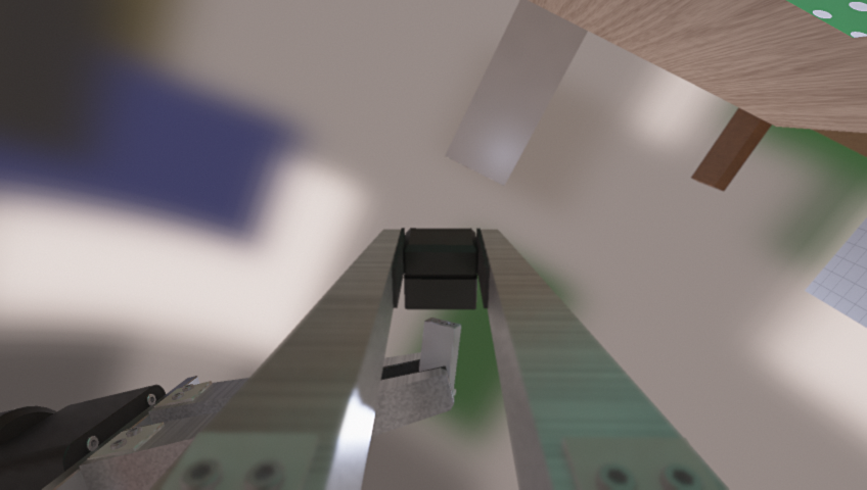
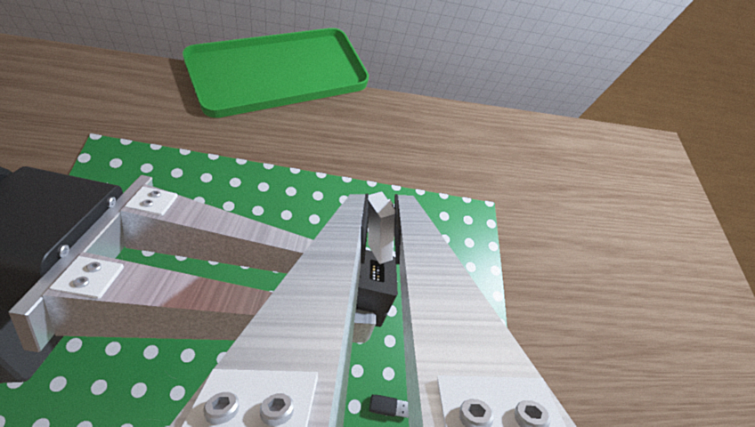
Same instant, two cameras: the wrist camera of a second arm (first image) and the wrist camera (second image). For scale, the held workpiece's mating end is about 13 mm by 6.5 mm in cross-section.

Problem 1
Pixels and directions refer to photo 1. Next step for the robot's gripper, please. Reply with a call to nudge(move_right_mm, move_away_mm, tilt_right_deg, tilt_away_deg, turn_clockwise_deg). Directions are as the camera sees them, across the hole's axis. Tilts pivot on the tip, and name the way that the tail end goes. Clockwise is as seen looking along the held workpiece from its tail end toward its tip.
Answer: nudge(-1.0, 1.9, 6, 17, 25)

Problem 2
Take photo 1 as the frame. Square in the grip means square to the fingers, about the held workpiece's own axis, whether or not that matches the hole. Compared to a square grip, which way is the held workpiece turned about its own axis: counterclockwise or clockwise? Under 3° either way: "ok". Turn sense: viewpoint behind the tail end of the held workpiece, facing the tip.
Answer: counterclockwise

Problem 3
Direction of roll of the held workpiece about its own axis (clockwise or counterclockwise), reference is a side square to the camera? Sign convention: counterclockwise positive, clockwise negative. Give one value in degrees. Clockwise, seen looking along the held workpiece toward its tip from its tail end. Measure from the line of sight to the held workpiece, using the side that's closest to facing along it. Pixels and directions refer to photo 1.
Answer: 22

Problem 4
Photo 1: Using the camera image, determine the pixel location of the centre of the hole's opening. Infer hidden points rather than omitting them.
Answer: (440, 296)

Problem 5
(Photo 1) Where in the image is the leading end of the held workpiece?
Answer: (442, 322)

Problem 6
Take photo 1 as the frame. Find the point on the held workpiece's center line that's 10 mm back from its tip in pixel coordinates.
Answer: (440, 347)

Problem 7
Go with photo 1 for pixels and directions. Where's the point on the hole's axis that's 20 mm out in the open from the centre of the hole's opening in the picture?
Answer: (440, 340)

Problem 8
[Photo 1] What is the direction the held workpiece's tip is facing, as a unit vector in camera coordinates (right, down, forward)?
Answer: [0.11, -0.99, -0.12]

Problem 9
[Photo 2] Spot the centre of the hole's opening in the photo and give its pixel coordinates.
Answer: (377, 270)

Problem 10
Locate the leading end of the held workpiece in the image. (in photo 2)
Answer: (380, 252)

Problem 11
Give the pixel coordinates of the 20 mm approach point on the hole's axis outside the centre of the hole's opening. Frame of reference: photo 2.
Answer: (391, 238)

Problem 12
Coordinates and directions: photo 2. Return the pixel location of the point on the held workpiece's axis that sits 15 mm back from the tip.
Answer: (380, 227)

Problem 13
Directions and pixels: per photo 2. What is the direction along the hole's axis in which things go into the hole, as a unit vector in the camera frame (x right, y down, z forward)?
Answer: [-0.30, 0.77, 0.56]

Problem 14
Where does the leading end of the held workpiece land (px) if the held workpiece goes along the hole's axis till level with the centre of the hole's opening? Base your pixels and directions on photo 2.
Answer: (373, 268)

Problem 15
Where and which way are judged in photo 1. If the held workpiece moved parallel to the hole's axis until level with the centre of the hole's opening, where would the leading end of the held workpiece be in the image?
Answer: (443, 298)
